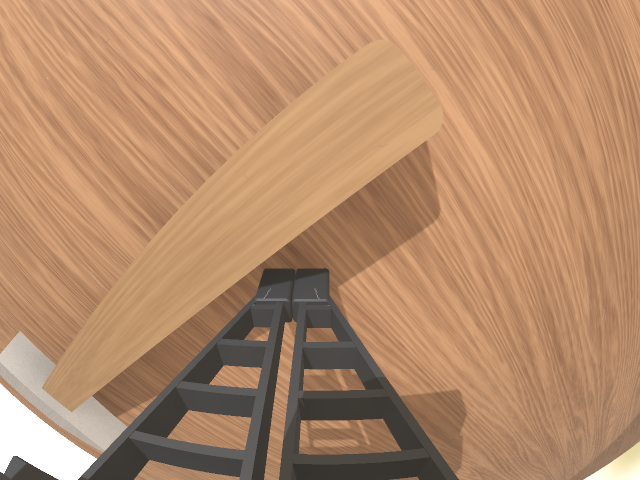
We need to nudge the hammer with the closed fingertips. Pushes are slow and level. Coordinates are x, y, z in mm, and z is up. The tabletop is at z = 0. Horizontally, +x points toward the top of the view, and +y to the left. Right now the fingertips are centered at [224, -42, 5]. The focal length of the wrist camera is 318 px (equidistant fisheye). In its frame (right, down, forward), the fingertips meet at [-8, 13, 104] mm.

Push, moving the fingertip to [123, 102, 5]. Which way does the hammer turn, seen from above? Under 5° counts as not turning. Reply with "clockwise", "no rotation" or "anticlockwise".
no rotation

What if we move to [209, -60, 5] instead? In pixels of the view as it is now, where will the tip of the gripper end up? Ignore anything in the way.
[348, 314]

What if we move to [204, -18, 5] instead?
[235, 321]

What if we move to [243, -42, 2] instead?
[294, 222]

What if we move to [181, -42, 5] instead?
[301, 364]

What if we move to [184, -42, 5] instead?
[300, 359]

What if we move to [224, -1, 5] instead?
[180, 275]
